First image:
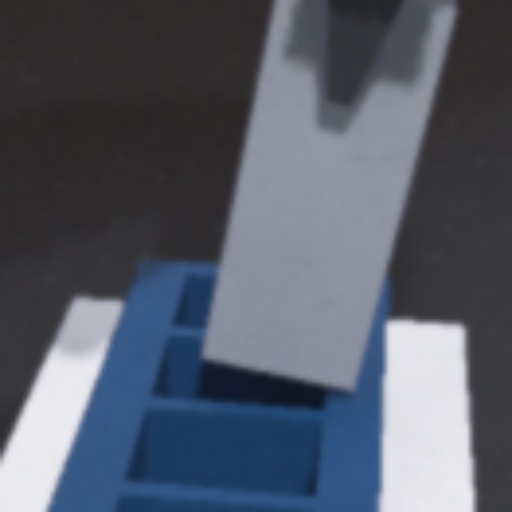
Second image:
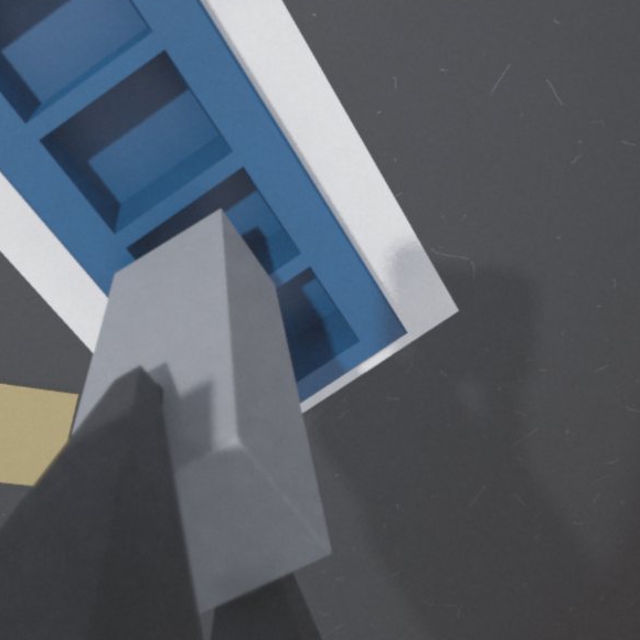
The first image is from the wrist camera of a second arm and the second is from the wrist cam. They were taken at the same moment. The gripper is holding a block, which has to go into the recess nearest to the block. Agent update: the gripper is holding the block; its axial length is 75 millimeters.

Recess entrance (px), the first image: (243, 371)
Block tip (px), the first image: (281, 346)
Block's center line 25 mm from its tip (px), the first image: (308, 233)
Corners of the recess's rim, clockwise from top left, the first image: (168, 335), (331, 347), (324, 410), (149, 396)
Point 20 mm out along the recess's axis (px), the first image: (247, 279)
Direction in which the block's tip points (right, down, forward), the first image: [-0.17, 0.83, 0.53]
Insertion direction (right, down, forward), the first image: [-0.02, 0.87, 0.49]
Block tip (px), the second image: (195, 278)
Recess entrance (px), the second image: (215, 250)
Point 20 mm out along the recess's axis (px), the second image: (231, 285)
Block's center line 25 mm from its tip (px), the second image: (193, 336)
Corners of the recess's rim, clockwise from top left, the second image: (125, 248), (243, 166), (301, 253), (190, 328)
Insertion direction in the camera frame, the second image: [-0.16, -0.36, 0.92]
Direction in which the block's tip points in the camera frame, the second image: [-0.01, -0.41, 0.91]
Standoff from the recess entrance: 5.9 mm
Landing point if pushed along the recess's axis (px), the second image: (191, 268)
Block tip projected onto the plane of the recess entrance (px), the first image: (280, 373)

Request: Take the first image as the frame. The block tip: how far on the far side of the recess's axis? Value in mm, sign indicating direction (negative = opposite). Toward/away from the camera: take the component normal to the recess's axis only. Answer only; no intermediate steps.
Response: -0.1

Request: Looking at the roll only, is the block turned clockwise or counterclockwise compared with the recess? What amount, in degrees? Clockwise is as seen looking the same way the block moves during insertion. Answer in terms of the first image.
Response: 0°

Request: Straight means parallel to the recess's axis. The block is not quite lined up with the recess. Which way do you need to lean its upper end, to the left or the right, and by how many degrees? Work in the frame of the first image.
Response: To the left, 9°

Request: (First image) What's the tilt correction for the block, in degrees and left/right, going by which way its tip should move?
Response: 9° right

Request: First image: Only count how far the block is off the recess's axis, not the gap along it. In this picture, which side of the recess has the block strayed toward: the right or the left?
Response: It has strayed toward the right.

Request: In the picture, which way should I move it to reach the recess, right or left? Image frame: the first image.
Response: left

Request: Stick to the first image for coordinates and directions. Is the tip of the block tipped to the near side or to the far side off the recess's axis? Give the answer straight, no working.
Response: Far side

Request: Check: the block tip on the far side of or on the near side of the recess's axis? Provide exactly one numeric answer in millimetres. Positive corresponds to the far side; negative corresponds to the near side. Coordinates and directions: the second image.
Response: 2.1

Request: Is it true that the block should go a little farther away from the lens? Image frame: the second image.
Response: No

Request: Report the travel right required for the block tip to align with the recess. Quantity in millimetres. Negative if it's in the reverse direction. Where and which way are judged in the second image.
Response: 7.0

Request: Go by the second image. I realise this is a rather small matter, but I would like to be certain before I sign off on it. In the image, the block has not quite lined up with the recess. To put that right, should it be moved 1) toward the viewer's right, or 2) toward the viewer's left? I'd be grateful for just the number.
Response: 1
